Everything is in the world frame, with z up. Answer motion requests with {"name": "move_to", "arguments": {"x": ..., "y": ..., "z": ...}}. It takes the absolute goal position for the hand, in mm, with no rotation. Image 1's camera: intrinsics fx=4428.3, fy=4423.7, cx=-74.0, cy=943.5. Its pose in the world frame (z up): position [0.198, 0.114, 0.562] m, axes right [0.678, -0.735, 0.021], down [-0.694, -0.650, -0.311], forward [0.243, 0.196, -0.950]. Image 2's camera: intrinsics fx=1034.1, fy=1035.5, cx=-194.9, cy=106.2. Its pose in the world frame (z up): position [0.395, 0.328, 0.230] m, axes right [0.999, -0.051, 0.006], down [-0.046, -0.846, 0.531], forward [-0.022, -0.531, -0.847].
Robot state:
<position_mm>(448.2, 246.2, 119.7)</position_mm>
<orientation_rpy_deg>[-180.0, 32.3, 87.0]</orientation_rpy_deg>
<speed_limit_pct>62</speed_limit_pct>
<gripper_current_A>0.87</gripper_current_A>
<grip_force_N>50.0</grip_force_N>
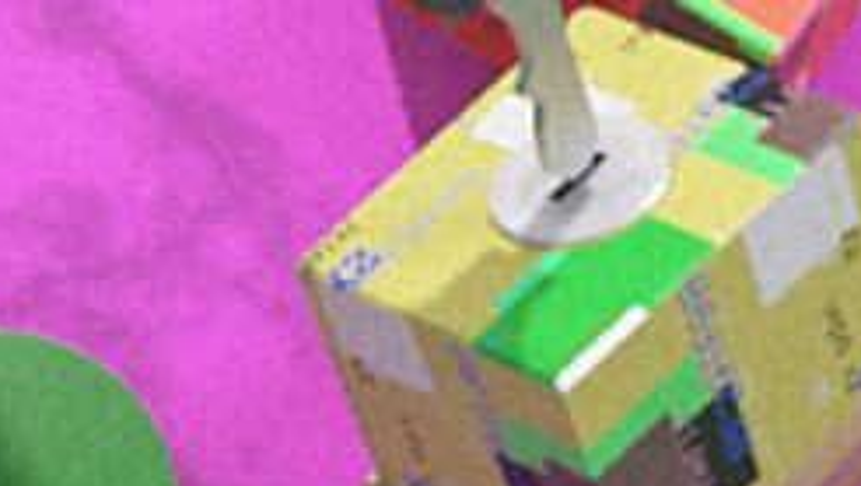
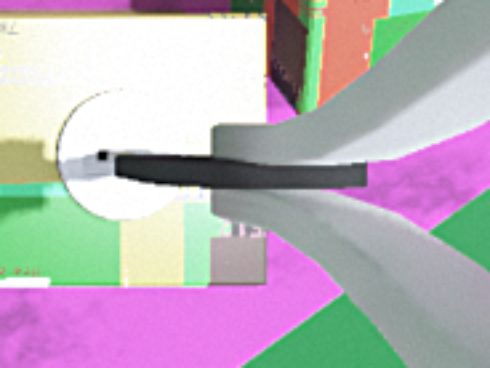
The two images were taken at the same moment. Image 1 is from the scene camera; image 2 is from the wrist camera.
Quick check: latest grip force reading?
50.0 N

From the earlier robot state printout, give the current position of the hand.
(448.2, 246.2, 119.7)

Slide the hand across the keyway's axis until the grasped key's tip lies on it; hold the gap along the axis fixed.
{"name": "move_to", "arguments": {"x": 448.3, "y": 246.2, "z": 119.7}}
